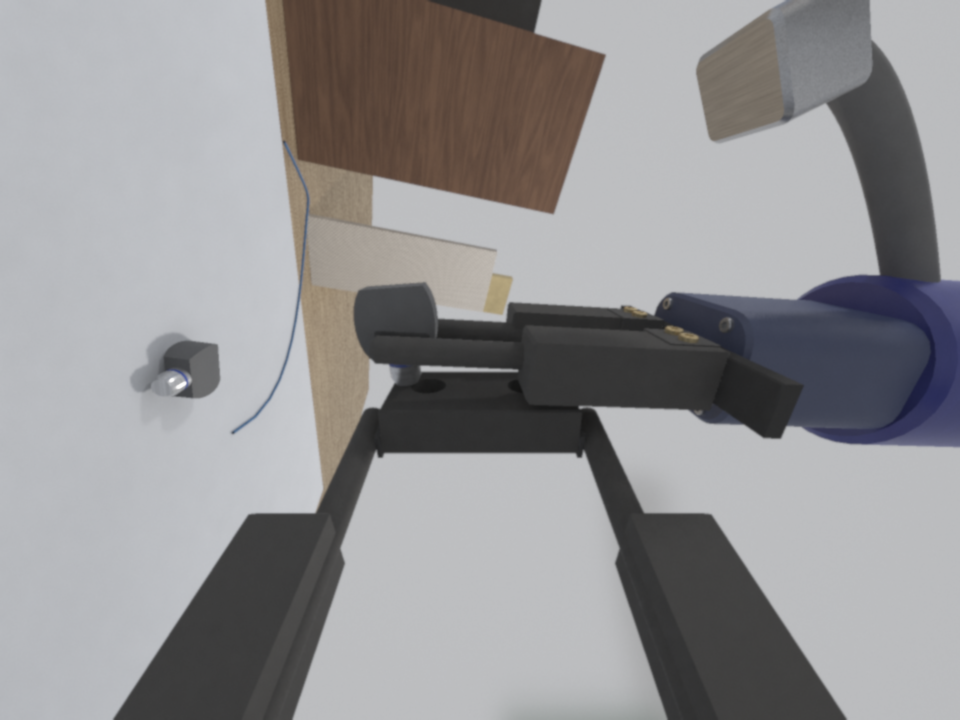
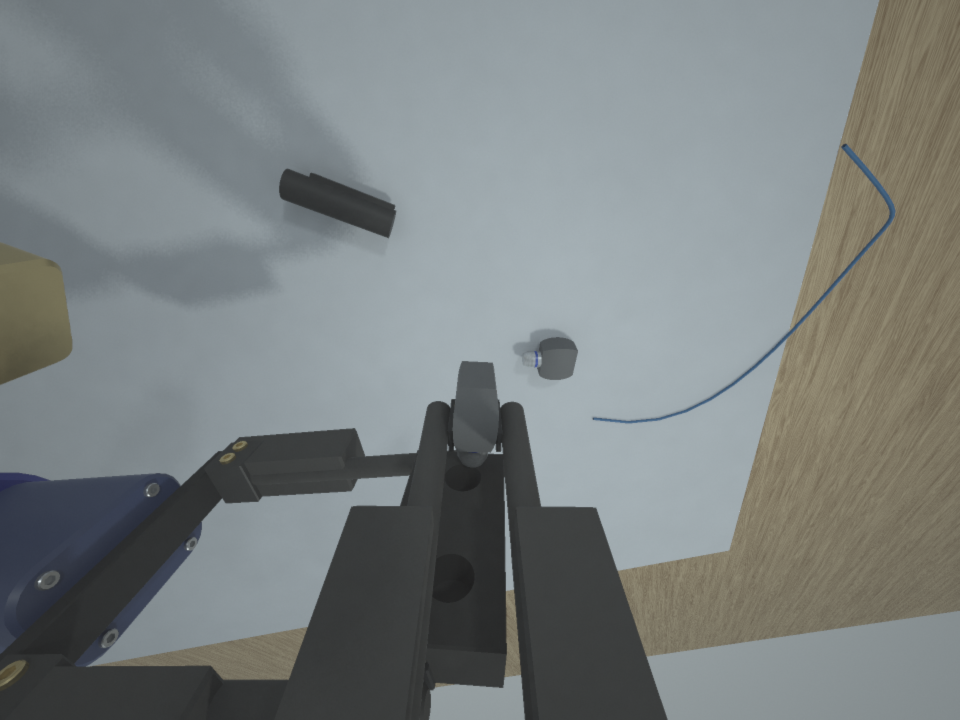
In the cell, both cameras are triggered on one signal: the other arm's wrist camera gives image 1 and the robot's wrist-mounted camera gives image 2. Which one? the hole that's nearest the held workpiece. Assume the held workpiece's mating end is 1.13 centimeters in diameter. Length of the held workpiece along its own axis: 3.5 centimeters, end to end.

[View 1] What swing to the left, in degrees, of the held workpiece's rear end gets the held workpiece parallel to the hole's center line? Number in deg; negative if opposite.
-3
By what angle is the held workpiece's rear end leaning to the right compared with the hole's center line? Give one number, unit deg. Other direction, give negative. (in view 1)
-3
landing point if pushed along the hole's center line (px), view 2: (472,460)
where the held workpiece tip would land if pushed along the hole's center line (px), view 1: (407,382)
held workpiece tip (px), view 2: (472,459)
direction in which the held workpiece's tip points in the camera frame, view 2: [-0.06, 0.92, 0.38]
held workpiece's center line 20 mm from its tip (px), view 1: (399,329)
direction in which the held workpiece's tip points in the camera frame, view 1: [0.07, 0.95, 0.31]
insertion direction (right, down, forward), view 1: [0.00, 0.94, 0.35]
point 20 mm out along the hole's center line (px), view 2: (462,431)
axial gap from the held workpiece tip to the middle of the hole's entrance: 0 mm
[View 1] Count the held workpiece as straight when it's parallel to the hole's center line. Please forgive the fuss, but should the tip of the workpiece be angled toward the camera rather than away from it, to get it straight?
No
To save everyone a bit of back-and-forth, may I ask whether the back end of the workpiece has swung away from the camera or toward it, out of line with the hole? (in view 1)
Away
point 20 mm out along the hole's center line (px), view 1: (425,333)
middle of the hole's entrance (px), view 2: (462,477)
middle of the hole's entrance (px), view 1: (428,385)
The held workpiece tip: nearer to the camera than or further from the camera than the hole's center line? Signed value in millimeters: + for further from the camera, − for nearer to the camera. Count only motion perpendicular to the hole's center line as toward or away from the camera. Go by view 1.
+4
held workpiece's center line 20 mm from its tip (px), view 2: (475,413)
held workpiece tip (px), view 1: (407,381)
